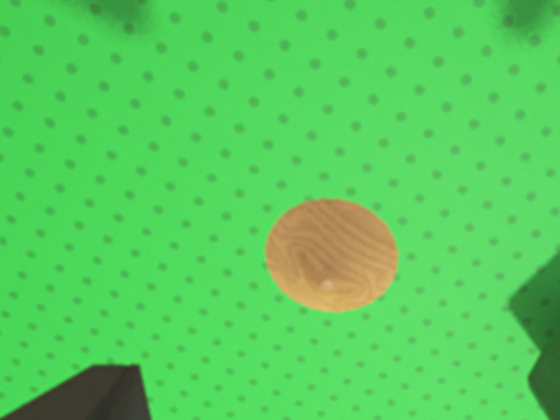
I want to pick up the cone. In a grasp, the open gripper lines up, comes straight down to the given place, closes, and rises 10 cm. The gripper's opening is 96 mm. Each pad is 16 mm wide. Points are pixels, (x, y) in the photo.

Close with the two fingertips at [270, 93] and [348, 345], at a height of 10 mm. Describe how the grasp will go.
It slips out of the fingers as they lift.
